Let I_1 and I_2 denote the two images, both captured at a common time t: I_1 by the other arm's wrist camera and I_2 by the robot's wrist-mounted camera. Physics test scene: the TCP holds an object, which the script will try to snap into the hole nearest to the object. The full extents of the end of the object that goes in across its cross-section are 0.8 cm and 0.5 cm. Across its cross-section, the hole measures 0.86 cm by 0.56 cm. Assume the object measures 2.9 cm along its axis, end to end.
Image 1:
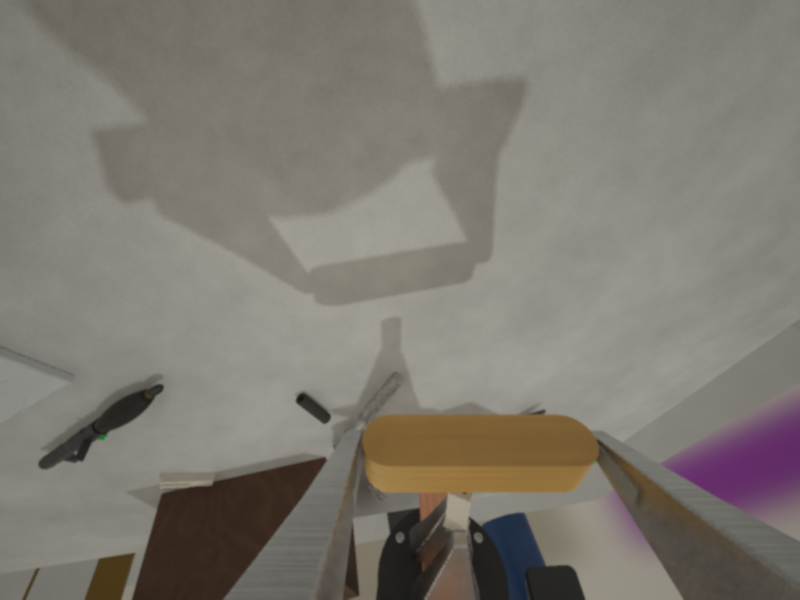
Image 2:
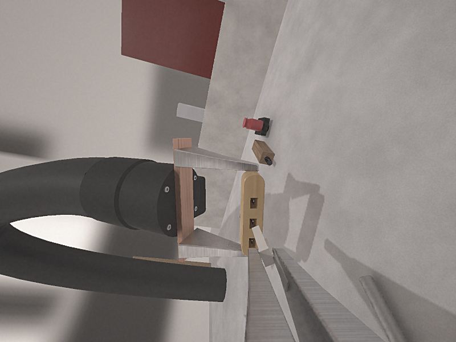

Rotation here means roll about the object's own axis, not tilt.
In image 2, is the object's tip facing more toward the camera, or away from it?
Away

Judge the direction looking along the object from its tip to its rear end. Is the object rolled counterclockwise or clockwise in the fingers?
Clockwise

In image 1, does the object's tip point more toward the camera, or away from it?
Toward
